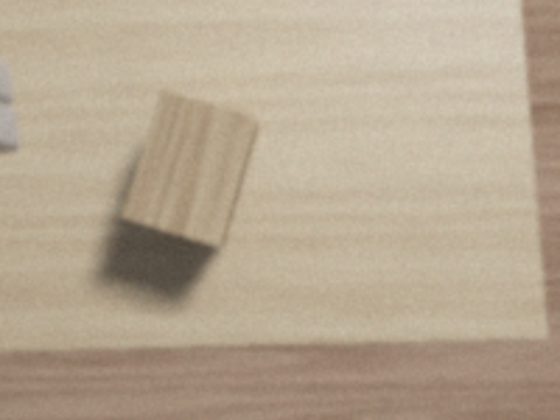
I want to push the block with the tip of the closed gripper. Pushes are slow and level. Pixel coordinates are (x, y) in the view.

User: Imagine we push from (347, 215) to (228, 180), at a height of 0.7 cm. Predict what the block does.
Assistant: It slides along with almost no turn.
